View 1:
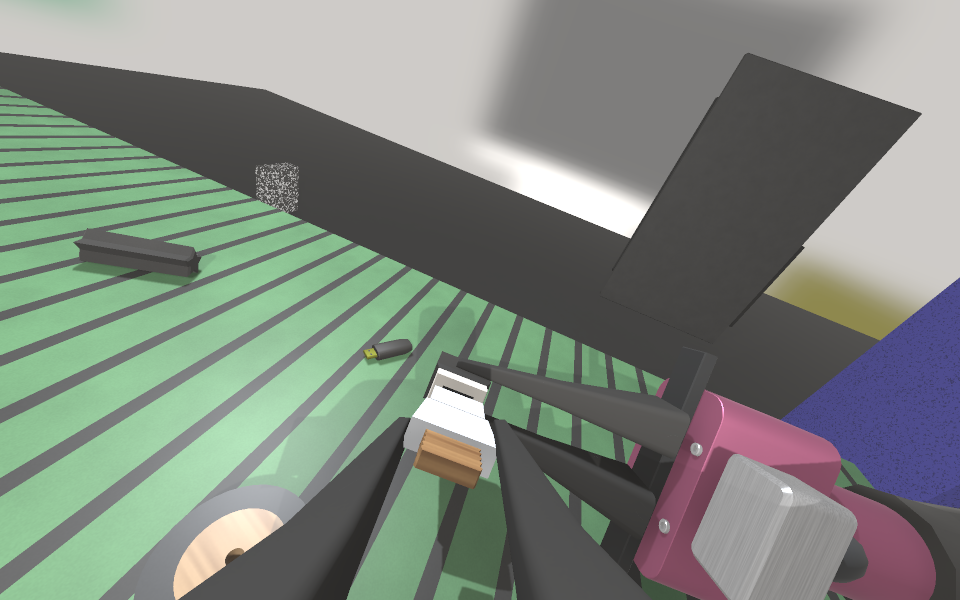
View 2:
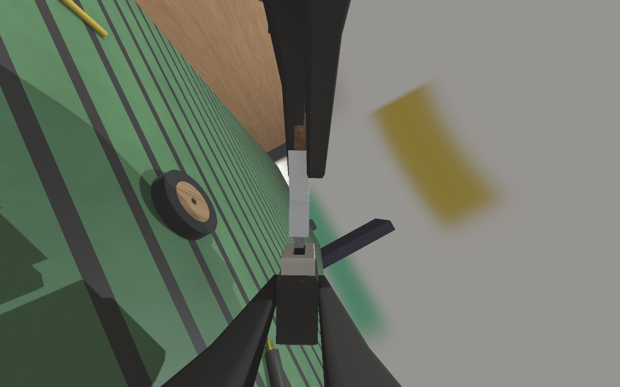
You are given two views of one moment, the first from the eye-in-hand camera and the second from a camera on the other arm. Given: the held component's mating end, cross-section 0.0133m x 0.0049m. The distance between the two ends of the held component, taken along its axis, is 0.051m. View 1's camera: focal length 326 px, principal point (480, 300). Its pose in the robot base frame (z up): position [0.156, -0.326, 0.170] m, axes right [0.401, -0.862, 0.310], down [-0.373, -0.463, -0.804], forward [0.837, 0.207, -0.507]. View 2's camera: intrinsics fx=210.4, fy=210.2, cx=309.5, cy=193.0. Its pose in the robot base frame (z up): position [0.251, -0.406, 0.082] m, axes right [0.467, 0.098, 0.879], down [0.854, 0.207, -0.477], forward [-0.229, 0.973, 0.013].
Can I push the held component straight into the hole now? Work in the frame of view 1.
Yes. It's lined up and straight, so slide it straight in.

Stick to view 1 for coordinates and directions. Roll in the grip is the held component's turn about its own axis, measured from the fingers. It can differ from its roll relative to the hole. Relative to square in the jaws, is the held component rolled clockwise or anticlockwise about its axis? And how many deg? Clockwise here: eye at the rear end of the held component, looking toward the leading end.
19.9° clockwise
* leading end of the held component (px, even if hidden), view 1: (455, 398)
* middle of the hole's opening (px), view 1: (456, 397)
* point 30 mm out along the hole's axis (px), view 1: (452, 428)
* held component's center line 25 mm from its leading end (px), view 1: (452, 424)
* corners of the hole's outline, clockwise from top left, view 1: (443, 385), (473, 397), (469, 408), (438, 397)
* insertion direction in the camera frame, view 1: [-0.03, -0.03, 1.00]
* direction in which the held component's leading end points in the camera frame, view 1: [-0.04, -0.03, 1.00]
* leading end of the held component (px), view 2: (299, 244)
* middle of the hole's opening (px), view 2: (299, 249)
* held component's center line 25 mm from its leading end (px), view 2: (300, 189)
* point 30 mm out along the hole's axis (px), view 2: (300, 183)
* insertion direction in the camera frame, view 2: [-0.02, 1.00, 0.05]
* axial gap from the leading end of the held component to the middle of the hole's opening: 2.4 mm
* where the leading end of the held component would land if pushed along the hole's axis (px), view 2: (299, 249)
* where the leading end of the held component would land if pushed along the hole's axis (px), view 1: (456, 397)
